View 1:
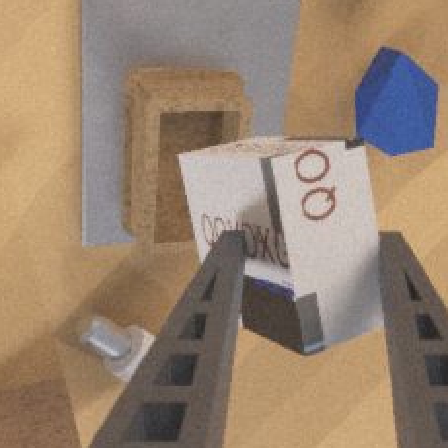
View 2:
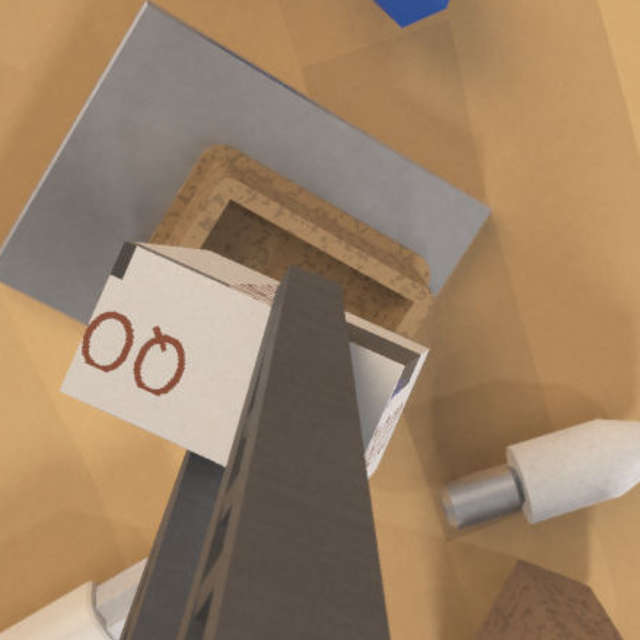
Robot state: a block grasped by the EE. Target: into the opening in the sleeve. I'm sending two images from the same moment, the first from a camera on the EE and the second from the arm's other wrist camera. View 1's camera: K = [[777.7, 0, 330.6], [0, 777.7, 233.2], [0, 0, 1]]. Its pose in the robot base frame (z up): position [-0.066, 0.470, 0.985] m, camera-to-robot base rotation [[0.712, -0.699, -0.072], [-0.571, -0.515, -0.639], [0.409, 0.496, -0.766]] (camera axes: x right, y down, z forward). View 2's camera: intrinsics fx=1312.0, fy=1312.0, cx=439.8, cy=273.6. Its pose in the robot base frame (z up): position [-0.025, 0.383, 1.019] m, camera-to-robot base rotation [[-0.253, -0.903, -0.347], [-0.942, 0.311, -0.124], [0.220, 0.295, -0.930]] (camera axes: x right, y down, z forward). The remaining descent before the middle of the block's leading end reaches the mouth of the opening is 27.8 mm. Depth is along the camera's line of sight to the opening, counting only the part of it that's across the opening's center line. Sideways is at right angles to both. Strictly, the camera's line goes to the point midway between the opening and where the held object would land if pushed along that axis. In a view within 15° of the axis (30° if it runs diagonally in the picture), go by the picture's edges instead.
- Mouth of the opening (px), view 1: (196, 178)
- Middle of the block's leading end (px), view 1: (233, 224)
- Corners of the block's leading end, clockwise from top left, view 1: (178, 154), (257, 137), (284, 288), (210, 312)
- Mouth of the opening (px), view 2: (293, 301)
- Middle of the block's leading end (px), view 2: (292, 358)
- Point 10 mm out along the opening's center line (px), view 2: (301, 323)
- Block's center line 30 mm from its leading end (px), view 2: (245, 374)
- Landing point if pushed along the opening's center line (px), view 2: (271, 293)
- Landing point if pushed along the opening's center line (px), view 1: (195, 164)

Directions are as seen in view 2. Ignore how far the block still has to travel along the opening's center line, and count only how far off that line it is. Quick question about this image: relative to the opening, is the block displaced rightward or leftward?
It's displaced leftward.

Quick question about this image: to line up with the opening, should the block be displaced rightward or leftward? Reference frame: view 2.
It should be displaced rightward.

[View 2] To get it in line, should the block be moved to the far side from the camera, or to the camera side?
To the far side from the camera, 2.4 mm.

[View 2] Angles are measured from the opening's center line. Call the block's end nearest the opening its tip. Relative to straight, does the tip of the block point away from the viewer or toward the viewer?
away

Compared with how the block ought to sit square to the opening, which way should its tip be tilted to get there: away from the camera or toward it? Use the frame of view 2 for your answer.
Toward it

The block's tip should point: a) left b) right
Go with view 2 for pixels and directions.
a

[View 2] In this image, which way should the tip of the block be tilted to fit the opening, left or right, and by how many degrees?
Left, 10 degrees

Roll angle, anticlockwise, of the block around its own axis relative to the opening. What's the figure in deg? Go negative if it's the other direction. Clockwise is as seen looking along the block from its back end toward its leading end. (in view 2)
8
